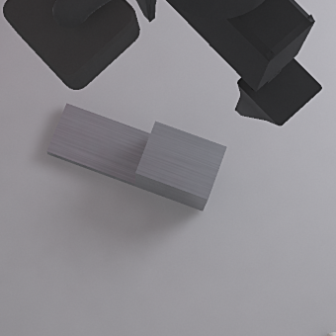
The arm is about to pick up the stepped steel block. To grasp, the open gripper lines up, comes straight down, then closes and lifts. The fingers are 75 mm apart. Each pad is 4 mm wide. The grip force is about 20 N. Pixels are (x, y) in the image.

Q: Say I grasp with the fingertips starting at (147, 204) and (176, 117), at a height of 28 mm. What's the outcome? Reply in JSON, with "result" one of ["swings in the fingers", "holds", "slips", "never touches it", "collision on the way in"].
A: {"result": "holds"}
